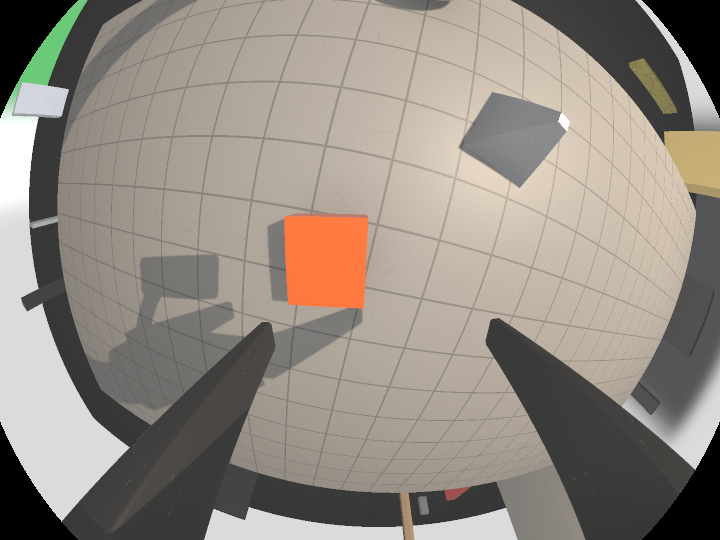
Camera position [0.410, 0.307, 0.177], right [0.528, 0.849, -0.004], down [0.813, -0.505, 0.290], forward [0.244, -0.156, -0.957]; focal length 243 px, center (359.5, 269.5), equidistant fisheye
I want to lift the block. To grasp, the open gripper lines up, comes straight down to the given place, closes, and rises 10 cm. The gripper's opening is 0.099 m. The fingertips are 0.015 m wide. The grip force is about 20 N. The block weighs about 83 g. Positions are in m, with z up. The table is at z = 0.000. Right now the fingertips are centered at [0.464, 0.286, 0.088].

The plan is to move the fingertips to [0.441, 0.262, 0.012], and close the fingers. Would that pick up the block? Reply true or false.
true
